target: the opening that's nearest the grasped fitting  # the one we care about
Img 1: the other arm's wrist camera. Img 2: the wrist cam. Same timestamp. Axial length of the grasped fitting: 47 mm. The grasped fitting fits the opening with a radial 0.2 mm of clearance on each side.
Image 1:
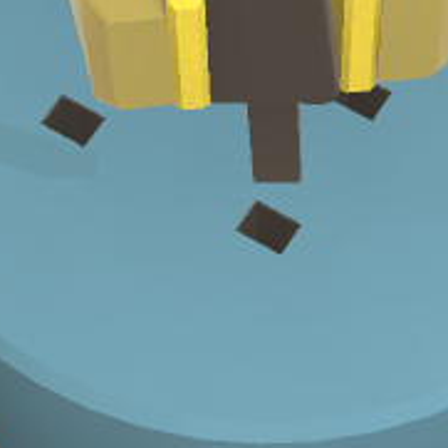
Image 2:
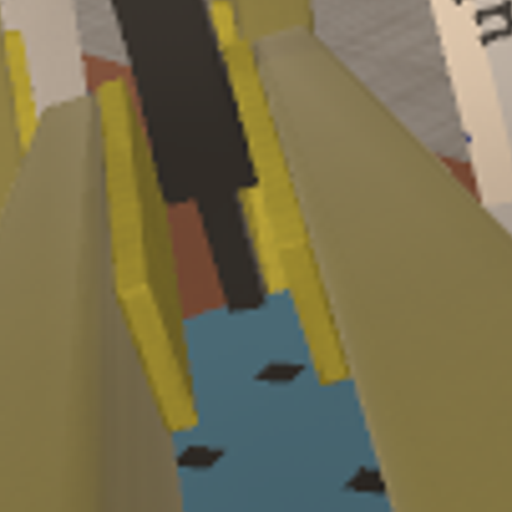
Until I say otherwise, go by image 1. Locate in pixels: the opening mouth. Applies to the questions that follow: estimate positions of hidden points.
[268, 227]

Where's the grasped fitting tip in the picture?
[277, 169]

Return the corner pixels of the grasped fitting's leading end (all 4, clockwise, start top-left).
[254, 154], [301, 155], [301, 184], [253, 183]

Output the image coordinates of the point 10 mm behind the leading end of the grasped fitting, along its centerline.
[273, 96]

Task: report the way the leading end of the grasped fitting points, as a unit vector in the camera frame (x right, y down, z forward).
[0.01, 0.35, 0.94]

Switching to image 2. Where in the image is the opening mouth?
[280, 372]

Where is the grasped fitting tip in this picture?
[248, 303]

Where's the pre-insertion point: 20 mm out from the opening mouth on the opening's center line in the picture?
[225, 192]

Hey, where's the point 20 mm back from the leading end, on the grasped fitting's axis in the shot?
[193, 116]

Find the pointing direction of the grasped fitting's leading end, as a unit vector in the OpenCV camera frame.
[0.29, 0.92, 0.25]

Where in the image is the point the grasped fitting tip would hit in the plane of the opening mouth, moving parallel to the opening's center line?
[271, 377]

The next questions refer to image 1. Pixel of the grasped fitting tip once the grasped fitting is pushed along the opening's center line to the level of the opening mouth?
[279, 222]

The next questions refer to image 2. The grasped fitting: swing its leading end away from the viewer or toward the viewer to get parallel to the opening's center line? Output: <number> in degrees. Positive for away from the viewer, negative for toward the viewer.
-1

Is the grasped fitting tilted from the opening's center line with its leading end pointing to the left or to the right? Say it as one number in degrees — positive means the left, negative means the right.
1

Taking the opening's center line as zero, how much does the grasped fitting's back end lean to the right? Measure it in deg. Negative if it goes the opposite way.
1

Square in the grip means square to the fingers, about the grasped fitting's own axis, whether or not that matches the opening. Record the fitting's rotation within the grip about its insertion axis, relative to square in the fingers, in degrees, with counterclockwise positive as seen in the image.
-9°

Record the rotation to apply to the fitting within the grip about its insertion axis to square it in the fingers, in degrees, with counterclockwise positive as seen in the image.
+9°

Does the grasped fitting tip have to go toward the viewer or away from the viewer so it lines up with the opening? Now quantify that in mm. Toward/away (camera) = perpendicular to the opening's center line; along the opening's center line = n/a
0.3 mm away

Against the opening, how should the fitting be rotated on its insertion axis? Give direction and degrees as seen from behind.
Clockwise 30°

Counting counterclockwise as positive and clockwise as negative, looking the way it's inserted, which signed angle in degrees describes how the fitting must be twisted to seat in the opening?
-30°

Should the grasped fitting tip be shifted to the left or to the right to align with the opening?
Right

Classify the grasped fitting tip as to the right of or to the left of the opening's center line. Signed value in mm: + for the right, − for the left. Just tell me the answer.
-1.0
